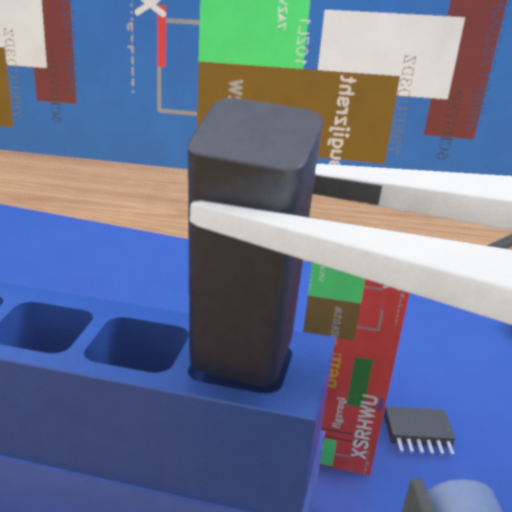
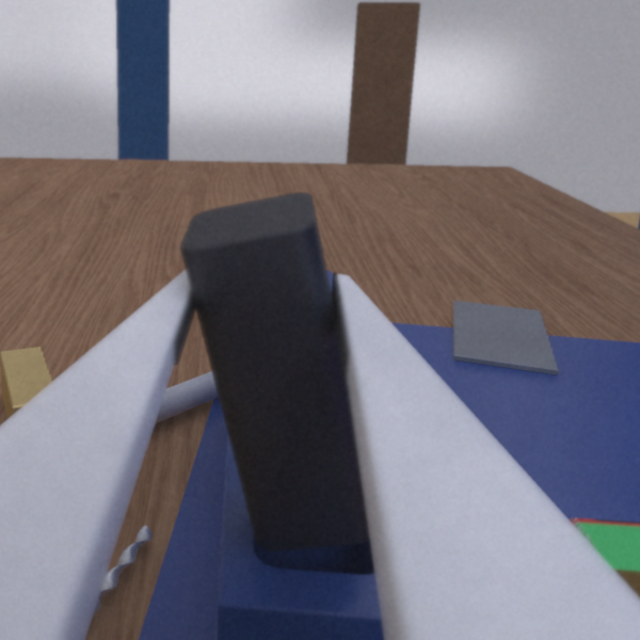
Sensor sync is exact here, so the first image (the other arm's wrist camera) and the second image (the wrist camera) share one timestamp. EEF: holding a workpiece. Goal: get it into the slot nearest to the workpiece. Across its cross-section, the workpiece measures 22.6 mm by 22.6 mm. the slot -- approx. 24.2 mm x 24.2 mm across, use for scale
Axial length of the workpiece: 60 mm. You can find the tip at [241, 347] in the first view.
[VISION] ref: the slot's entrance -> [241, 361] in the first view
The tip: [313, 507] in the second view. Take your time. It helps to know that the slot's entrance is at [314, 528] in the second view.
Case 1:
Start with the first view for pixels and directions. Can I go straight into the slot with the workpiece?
Not yet. Tilt the workpiece's rear end 14.3° away from the camera, pivoting on its tip. Roll it 3.0° counterclockwise, as seen from its rear end. Then slide it straight in.
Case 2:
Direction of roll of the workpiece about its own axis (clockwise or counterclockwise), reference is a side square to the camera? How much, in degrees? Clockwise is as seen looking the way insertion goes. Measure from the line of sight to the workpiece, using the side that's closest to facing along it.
clockwise, 13.8°
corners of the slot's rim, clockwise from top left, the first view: [208, 331], [295, 345], [279, 396], [182, 378]
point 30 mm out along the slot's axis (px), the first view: [249, 255]
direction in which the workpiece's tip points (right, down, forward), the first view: [0.02, 0.67, 0.74]
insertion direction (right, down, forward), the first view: [-0.02, 0.84, 0.55]
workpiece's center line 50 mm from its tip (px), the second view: [260, 273]
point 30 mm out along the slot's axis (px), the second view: [324, 390]
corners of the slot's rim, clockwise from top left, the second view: [253, 487], [368, 495], [388, 577], [253, 566]
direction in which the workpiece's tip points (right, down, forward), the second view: [0.24, 0.93, 0.27]
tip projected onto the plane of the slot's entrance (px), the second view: [312, 528]
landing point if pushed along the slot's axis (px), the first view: [240, 362]
